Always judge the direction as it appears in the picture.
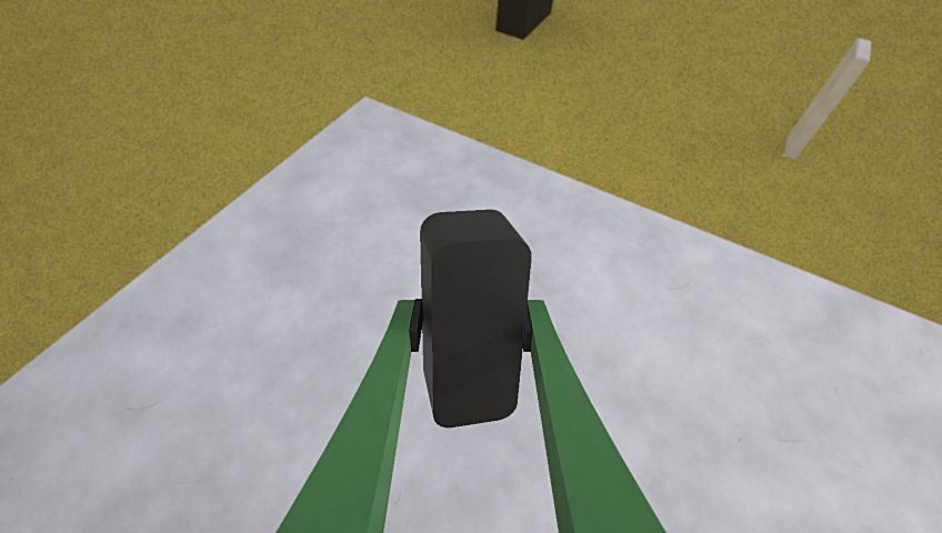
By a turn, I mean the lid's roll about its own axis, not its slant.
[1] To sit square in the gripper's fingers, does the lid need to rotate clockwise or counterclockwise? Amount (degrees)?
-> 2° counterclockwise
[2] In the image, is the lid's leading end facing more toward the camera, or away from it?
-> away
